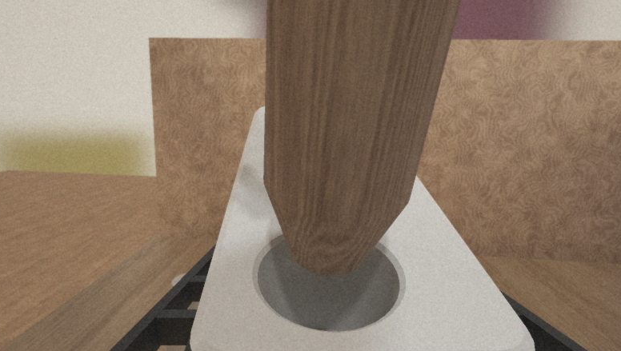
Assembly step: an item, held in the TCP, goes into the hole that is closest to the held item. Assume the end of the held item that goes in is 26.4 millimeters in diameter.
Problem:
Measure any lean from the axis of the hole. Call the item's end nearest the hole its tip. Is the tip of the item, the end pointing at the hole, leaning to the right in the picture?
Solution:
No

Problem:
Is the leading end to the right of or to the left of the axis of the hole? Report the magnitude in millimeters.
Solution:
Left, 0.4 mm

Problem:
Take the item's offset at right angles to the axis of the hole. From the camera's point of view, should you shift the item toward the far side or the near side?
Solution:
The near side

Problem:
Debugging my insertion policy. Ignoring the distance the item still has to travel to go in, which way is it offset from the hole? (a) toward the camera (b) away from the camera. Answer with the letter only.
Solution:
b
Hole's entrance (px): (327, 269)
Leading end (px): (326, 249)
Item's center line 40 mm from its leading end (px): (355, 37)
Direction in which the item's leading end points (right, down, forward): [-0.05, 0.87, 0.49]
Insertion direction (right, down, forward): [0.01, 0.87, 0.49]
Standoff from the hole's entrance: 1.2 mm
